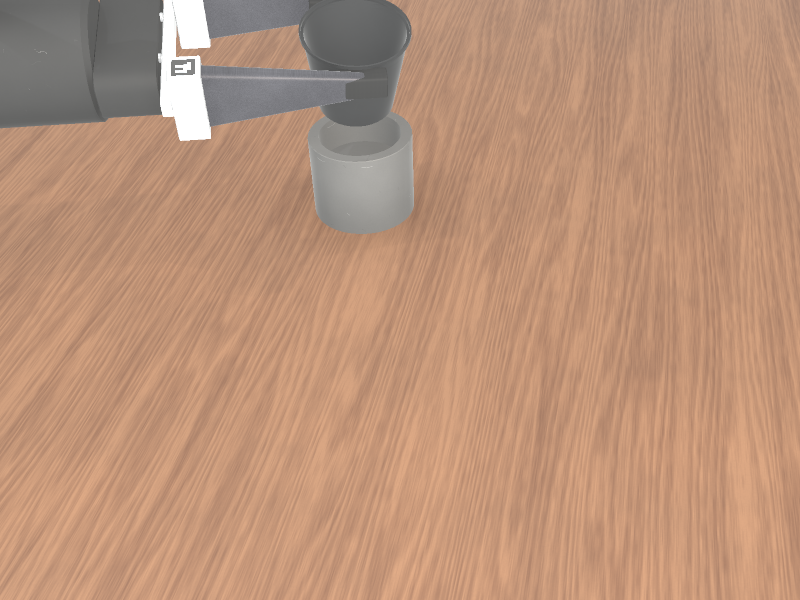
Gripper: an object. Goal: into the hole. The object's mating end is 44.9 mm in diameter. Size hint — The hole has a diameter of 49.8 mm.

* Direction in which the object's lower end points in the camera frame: [-0.03, 0.58, 0.81]
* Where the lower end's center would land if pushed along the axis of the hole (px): (357, 125)
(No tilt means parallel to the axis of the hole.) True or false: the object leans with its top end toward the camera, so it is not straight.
True
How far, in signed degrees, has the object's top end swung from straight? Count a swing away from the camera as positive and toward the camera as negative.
-13°
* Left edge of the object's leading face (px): (318, 101)
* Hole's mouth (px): (359, 133)
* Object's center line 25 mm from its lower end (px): (355, 67)
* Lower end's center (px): (355, 100)
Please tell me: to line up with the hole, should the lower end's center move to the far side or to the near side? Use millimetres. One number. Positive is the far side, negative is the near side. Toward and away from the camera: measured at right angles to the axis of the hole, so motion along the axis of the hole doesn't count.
-9.2
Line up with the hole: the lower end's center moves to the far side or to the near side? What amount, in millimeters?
9.2 mm to the near side
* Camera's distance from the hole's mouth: 57.0 cm
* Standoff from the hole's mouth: 17.5 mm
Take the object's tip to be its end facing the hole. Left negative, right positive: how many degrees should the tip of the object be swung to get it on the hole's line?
3°
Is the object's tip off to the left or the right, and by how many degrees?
The left, 3°
